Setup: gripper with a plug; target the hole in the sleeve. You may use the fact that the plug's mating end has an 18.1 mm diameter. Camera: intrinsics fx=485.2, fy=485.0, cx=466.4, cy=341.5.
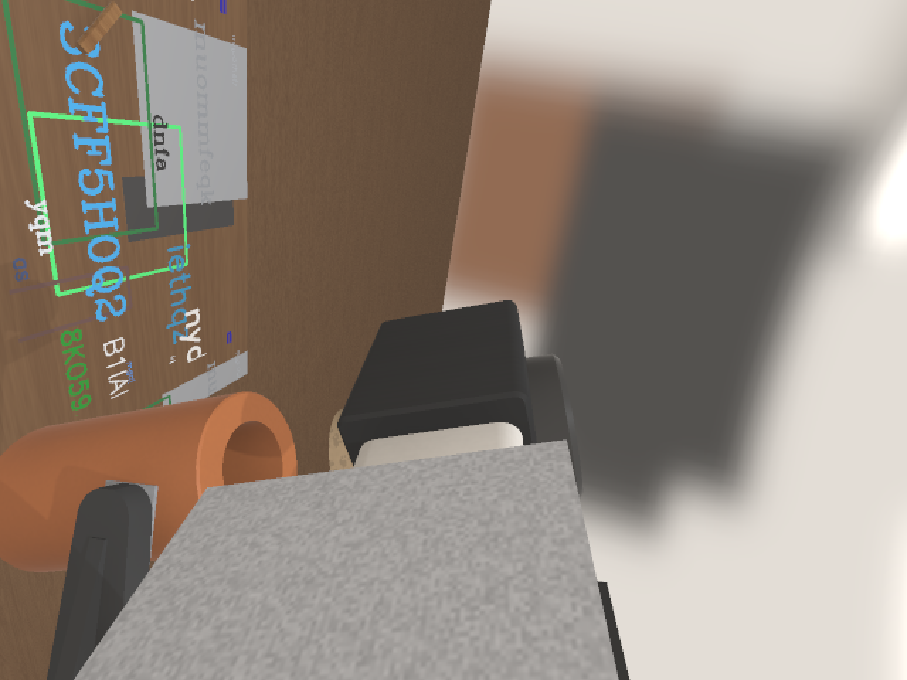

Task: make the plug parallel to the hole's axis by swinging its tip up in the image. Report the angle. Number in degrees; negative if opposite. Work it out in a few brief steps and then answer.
Tip at x=348, y=454
30 mm back along its center line: x=511, y=433
If it were straight, that would be at x=510, y=431
The difference has a component of 1.5 px down in the image
At about 5.91 px/mm, that's 1.5 / 5.91 = 0.3 mm
Its back end leans asin(0.3 / 30) = 1° that way, so its tip points up in the image
Answer: -1
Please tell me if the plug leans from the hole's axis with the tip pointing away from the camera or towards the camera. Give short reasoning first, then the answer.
If it were straight, the plug would be seen about 64° from end-on
It's seen about 68° from end-on
Its back end leans 68 - 64 = 4° away from the camera, so its tip points towards the camera
Answer: Towards
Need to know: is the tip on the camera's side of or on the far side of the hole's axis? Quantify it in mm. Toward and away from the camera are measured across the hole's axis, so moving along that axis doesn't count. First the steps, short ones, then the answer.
Tip at x=348, y=454, hole at x=255, y=467
Gap along the axis ≈ 23.8 mm
Pushed straight in, it lands at x=233, y=471
Its miss has a component of 22.2 px towards the camera
Scale that way ≈ 3.35 px/mm
Offset = 22.2 / 3.35 = 6.6 mm
Answer: 6.6 mm to the camera's side
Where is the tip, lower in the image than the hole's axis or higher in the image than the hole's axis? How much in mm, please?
0.1 mm lower
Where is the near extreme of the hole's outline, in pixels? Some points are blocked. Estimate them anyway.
x=222, y=472
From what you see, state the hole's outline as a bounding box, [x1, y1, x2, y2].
[222, 420, 282, 516]
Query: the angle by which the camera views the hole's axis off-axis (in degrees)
54
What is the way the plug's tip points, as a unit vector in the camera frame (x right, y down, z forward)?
[-0.98, 0.15, 0.11]
